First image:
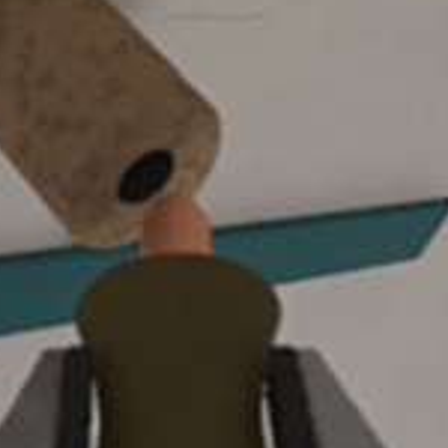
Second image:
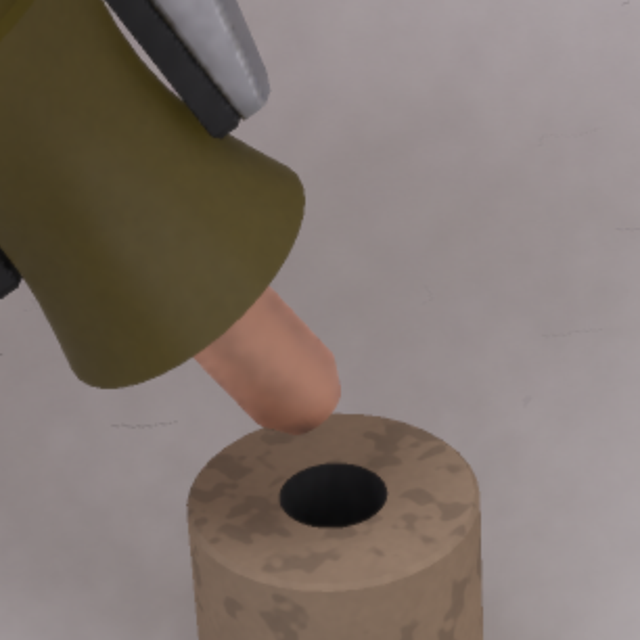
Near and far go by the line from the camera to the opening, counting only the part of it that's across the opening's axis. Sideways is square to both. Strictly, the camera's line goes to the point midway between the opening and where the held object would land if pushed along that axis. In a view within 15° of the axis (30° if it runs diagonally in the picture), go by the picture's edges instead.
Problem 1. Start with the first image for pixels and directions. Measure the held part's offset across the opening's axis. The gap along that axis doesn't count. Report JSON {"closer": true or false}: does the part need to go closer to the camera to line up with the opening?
{"closer": false}

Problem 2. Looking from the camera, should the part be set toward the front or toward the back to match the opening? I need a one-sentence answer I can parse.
It should be set toward the back.

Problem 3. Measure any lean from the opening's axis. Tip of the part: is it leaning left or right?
Right.

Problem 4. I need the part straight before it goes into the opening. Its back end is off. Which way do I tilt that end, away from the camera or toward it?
Away from the camera.

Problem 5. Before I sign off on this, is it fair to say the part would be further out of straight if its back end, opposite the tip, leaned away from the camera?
No

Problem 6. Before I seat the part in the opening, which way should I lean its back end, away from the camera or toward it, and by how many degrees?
Away from the camera, by 19.0 degrees.
